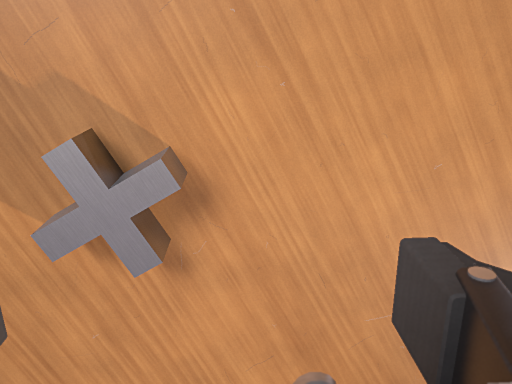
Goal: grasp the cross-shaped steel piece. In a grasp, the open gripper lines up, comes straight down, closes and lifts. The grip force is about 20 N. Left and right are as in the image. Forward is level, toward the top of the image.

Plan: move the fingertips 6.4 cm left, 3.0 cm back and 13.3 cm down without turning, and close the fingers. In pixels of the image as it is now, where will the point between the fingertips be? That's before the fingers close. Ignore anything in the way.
(106, 209)

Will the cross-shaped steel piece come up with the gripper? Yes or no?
Yes

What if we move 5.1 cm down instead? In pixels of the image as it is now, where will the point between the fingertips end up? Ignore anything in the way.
(213, 209)

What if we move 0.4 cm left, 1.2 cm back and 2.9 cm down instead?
(195, 272)

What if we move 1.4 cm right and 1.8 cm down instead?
(257, 251)

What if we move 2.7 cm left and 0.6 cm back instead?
(84, 313)
